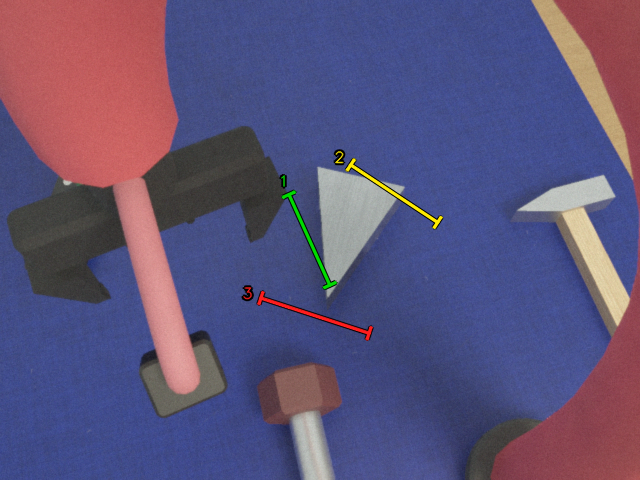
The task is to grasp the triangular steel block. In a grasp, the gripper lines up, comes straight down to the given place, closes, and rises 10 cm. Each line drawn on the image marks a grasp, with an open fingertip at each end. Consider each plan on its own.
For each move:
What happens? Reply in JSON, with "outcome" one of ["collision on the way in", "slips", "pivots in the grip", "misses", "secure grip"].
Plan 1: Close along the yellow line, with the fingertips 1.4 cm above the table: {"outcome": "slips"}
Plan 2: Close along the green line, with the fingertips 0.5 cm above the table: {"outcome": "collision on the way in"}
